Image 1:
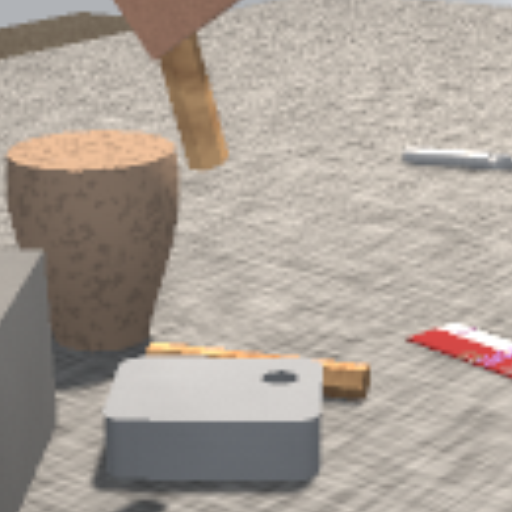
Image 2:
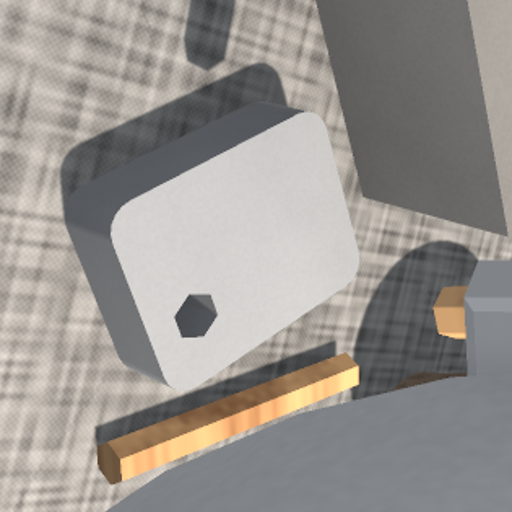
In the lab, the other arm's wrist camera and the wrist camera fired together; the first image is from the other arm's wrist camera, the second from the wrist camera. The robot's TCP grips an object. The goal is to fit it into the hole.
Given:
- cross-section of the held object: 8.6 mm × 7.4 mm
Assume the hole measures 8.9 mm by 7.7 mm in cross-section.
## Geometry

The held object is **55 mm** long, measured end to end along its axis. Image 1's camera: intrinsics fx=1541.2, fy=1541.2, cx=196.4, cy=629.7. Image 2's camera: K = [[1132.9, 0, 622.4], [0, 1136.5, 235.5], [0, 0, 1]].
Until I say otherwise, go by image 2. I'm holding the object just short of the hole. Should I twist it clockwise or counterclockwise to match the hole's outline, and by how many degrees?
Counterclockwise, 12 degrees.
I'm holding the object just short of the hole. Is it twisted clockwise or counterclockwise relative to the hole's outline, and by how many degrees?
Clockwise, 12 degrees.
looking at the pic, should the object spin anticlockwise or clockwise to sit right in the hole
anticlockwise
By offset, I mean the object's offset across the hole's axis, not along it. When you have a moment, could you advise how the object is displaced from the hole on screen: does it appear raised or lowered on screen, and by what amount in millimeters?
Raised, 14.7 mm
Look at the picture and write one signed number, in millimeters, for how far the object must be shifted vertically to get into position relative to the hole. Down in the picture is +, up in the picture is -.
+14.7 mm
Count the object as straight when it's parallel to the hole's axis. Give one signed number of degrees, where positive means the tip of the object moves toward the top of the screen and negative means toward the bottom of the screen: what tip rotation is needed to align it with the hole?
16
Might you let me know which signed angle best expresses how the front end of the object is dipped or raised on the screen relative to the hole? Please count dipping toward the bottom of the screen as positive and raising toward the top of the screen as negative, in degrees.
+16°
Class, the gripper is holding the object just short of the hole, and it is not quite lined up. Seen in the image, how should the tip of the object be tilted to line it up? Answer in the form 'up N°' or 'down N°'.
up 16°
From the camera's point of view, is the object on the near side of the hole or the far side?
The far side.
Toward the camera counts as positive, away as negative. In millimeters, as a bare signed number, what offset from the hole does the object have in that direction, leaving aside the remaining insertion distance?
-5.2
